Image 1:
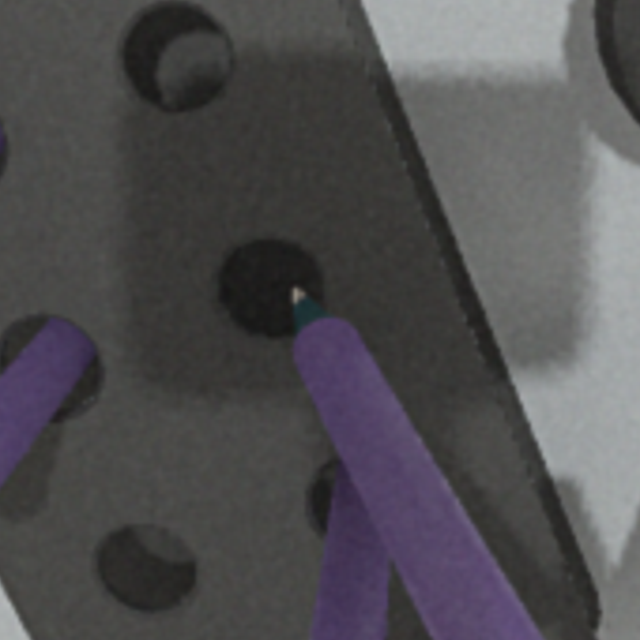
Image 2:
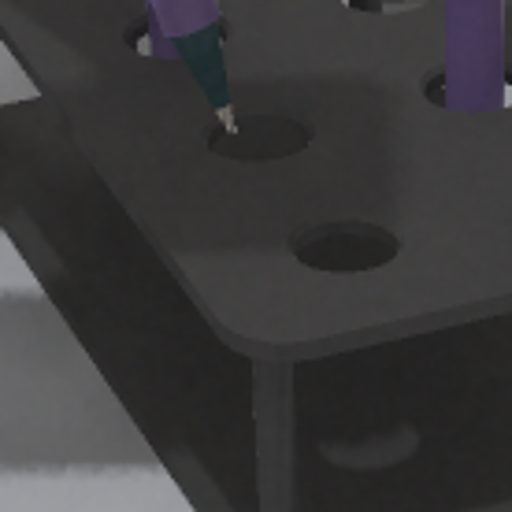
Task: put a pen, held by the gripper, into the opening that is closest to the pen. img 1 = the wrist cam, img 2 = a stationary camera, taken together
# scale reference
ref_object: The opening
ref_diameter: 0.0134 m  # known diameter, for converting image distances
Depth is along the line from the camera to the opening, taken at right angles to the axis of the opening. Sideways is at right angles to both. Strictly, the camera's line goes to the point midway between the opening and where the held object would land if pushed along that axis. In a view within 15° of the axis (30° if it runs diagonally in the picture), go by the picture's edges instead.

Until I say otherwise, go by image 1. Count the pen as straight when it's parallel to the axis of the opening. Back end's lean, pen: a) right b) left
a
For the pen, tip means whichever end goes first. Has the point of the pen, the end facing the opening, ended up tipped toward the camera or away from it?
Toward the camera
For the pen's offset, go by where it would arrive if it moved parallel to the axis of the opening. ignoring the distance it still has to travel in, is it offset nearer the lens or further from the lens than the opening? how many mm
nearer the lens, 1.4 mm
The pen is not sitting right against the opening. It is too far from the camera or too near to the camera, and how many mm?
Too near to the camera, by 1.4 mm.
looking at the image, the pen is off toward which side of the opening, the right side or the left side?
the right side
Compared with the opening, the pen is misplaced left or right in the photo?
Right
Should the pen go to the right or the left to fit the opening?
It should go to the left.
